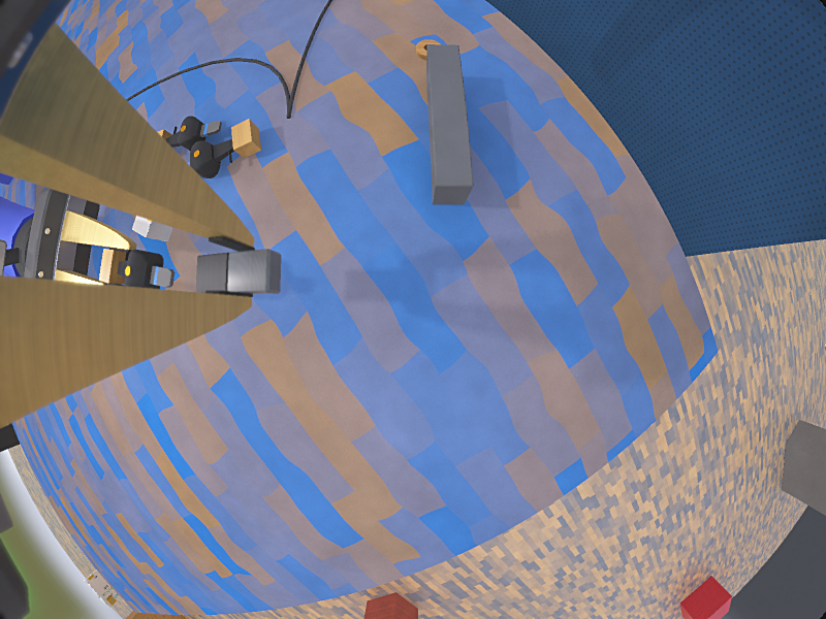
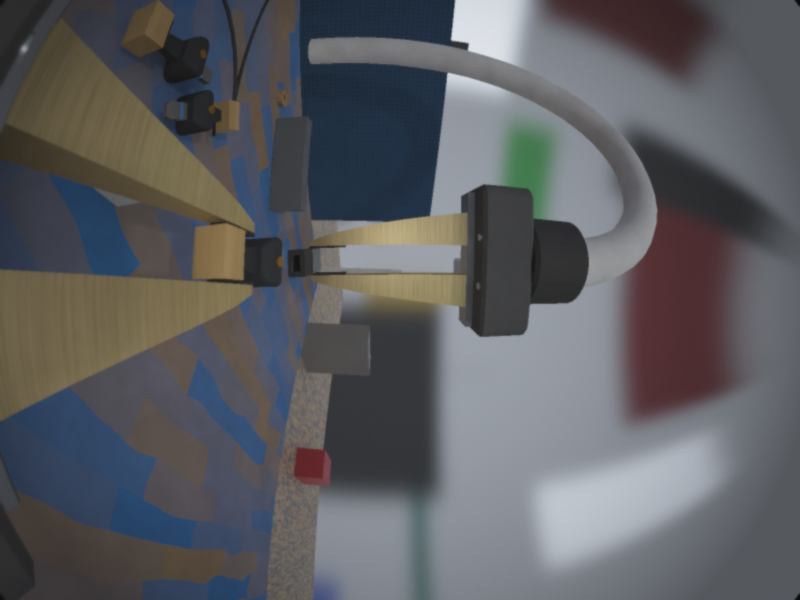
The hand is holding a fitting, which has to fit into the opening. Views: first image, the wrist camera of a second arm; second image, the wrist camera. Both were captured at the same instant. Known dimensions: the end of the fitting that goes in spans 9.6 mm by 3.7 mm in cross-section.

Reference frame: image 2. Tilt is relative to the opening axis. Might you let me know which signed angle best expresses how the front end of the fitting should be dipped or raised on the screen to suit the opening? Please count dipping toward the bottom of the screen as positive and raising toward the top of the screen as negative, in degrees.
-10°

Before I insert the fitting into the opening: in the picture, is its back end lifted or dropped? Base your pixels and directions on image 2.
Lifted

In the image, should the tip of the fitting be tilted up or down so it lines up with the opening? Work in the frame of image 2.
up
